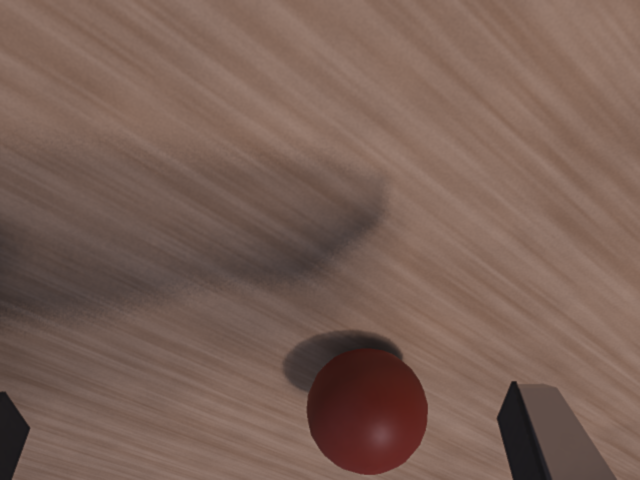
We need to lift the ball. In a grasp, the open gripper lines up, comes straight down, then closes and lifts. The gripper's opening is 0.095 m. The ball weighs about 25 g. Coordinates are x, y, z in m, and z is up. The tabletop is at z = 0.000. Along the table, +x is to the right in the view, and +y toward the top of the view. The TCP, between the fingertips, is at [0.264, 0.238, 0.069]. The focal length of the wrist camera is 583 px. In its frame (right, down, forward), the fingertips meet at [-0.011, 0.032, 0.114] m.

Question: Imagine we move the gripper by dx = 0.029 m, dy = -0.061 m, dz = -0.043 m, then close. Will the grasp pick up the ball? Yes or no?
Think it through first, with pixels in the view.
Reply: Open fingertips: [224, 386] and [517, 381]
Their height above the table: 0.026 m
Way in: clear.
The fingers overlap it by 0.008 m from their tips.
They meet a corner or a slope.
That's too steep for friction to hold.
Answer: No
